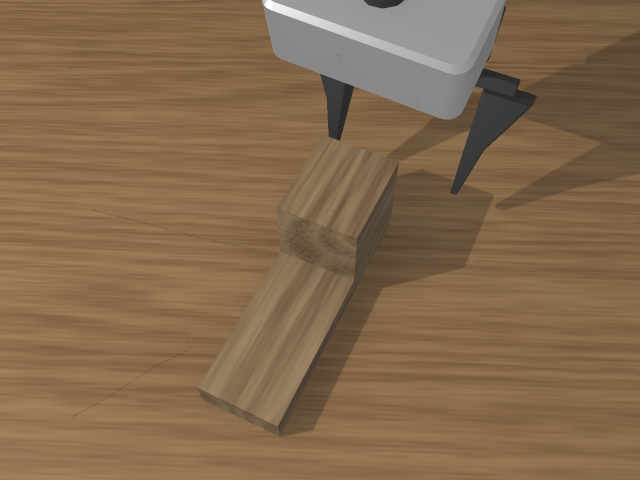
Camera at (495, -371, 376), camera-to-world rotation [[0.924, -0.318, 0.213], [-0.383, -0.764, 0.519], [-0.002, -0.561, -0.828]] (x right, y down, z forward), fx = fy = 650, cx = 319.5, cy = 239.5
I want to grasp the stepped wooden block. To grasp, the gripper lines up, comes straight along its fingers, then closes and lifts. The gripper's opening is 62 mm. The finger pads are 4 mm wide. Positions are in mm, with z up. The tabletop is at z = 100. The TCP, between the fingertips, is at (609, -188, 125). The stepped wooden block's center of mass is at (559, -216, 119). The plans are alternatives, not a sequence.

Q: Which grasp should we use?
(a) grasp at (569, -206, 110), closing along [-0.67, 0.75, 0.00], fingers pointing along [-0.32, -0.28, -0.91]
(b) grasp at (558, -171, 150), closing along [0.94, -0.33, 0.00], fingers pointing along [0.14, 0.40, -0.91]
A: (a)

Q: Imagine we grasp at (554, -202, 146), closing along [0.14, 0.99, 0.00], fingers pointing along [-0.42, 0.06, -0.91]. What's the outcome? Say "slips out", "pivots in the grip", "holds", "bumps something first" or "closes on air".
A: slips out

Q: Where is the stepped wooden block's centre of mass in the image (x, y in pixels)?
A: (320, 252)
